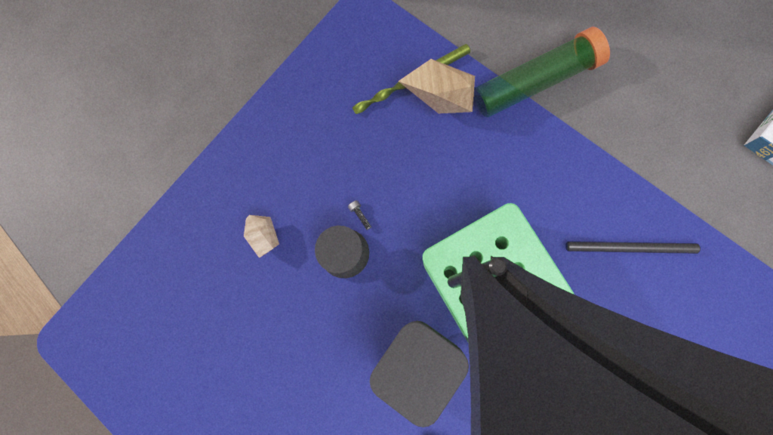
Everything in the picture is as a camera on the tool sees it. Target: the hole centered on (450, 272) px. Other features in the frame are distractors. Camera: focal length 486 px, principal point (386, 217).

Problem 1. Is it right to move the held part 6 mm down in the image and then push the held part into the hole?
No. That move goes the wrong way. Tilt the held part's top 9 degrees left, pivoting on its bottom. Shift the held part 6 mm up in the image. Then guide it straight in.

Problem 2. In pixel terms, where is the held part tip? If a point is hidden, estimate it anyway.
(453, 282)

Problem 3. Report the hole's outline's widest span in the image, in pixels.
14 px

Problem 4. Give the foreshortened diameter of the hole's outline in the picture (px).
13 px

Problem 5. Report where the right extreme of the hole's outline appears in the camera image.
(457, 272)

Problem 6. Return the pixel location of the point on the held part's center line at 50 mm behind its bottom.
(480, 272)

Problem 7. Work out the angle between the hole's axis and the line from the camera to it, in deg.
5 degrees

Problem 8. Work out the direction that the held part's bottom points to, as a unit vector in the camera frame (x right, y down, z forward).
[-0.07, 0.20, 0.98]

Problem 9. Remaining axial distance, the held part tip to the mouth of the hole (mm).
Can't tell exactly when looking along the axis: roughly 8 to 34 mm. A side view would help.

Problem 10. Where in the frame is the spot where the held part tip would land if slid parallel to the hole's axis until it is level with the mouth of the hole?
(451, 284)
